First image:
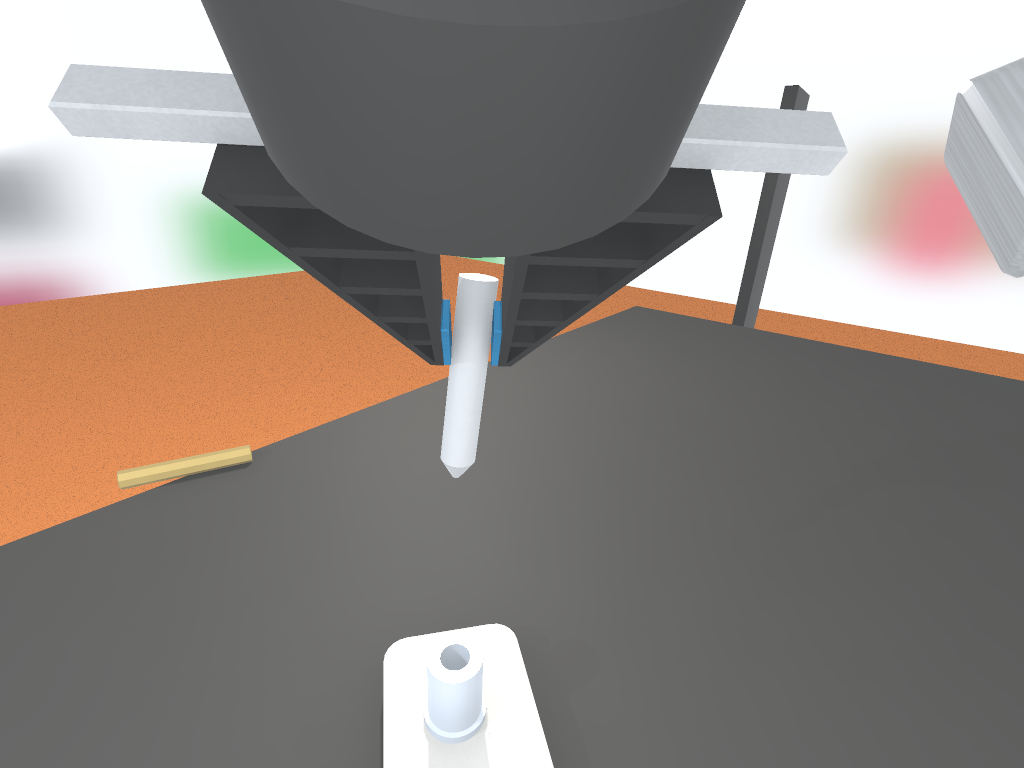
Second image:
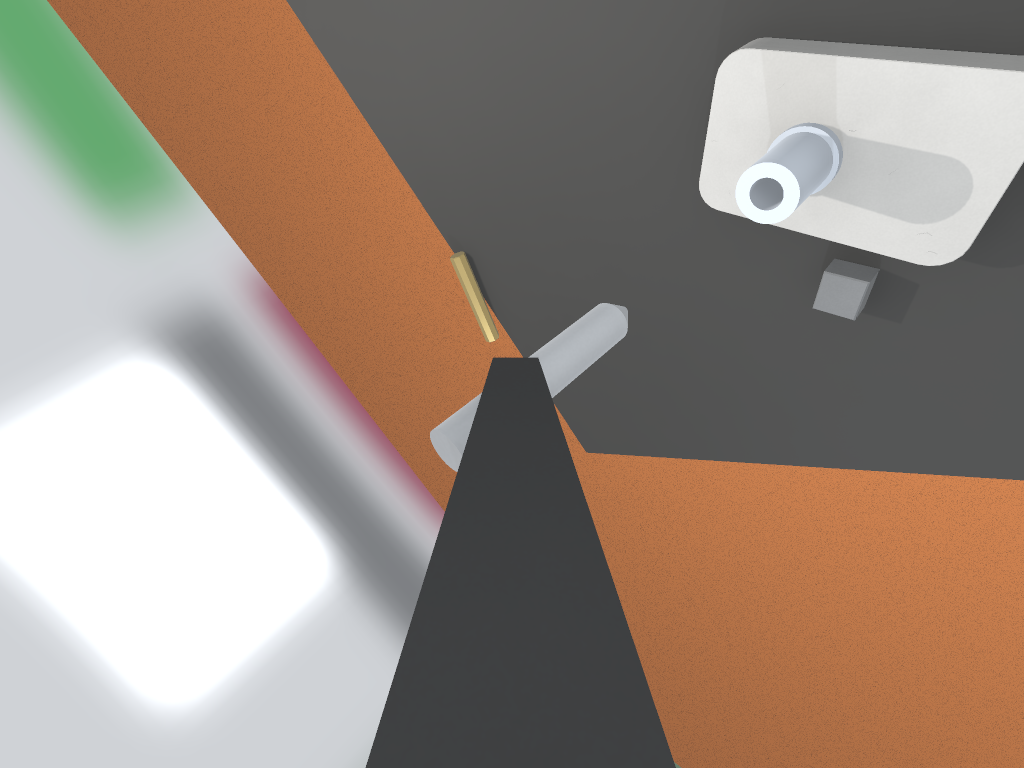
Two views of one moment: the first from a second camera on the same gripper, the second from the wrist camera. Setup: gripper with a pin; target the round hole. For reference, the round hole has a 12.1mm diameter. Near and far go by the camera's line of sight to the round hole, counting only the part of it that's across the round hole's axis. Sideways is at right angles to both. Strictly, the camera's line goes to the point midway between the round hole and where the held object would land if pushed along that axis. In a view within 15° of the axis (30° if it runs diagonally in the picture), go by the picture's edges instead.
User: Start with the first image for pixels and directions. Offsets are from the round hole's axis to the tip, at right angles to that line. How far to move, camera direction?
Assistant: 3.6 mm toward the camera.
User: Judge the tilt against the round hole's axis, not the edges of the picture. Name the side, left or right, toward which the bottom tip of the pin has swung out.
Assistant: left
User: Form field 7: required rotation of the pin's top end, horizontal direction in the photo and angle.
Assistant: Left, 5°
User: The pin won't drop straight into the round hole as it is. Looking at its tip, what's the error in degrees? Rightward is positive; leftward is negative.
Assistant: -5°
